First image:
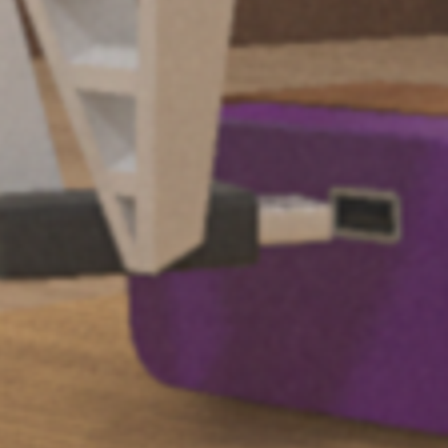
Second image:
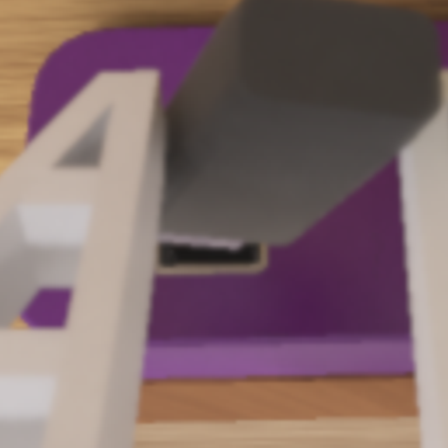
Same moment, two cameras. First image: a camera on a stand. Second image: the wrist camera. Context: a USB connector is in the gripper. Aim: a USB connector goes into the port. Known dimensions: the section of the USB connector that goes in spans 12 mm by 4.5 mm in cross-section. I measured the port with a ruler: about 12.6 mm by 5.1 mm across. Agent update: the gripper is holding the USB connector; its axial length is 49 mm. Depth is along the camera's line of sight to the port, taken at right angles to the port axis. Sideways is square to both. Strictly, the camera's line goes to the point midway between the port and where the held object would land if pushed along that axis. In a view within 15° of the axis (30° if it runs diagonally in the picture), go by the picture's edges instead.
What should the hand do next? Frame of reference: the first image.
Tilt the USB connector's back end 3.1° toward the bottom of the picture and 19.7° toward the viewer, pivoting on its tip. Shift the USB connector 1.5 mm away from the viewer. Then guide it straight in.
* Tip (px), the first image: (314,217)
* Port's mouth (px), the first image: (364,214)
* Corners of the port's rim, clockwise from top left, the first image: (333,193), (394,199), (395,236), (334,229)
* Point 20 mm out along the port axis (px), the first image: (264,227)
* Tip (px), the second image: (188,224)
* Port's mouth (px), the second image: (209,244)
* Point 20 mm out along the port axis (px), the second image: (193,195)
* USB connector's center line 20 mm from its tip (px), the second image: (238,169)
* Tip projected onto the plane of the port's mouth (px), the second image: (198,250)
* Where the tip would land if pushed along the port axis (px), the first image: (370,210)

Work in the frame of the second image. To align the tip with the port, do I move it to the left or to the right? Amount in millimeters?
1.5 mm right
